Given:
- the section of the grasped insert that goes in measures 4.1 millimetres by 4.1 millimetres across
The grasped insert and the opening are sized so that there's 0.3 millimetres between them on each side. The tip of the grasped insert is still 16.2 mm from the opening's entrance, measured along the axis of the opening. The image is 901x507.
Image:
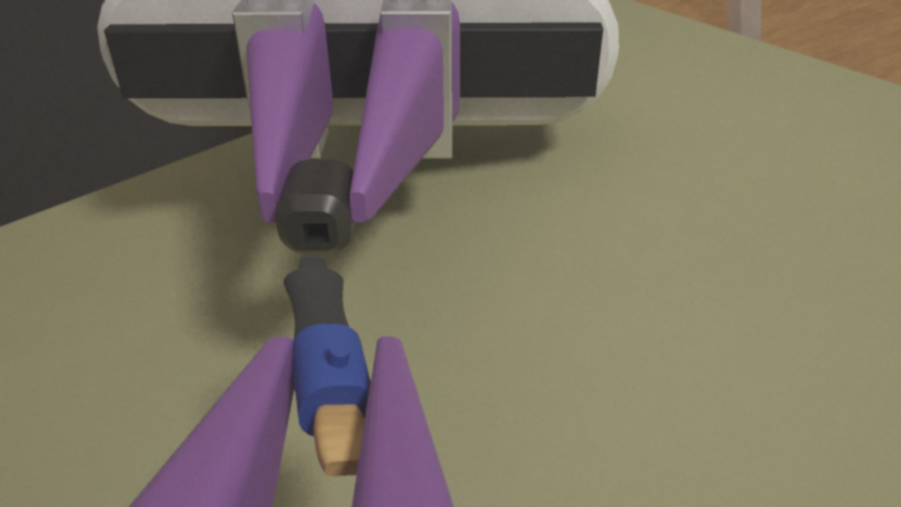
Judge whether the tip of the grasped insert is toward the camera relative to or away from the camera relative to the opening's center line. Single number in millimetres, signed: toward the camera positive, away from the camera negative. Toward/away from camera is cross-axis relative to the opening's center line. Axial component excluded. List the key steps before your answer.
Leading end at [310, 261], opening at [316, 234]
Gap along the axis ≈ 16.2 mm
Pushed straight in, it lands at [323, 210]
Its miss has a component of 24.6 px toward the camera
Scale that way ≈ 4.36 px/mm
Offset = 24.6 / 4.36 = 5.6 mm
Answer: 5.6
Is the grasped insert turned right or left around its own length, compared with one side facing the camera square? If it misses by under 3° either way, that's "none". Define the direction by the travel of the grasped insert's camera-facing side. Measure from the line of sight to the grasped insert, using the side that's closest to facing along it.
right
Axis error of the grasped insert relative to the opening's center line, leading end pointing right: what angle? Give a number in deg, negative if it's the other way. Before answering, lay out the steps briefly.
Leading end at [310, 261]
30 mm back along its center line: [332, 383]
If it were straight, that would be at [276, 391]
The difference has a component of 51.8 px right
At about 7.38 px/mm, that's 51.8 / 7.38 = 7.0 mm
Its rear end leans asin(7.0 / 30) = 13° that way, so its leading end points left
Answer: -13
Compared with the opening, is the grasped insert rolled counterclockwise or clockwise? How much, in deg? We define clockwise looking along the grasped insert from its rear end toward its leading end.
clockwise, 13°
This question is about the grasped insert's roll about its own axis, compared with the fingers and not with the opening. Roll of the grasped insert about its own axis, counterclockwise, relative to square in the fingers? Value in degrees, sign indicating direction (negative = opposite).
-13
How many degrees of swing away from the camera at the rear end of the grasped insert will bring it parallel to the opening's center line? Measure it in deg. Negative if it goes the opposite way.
6
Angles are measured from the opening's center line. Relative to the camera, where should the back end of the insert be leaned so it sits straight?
Away from the camera
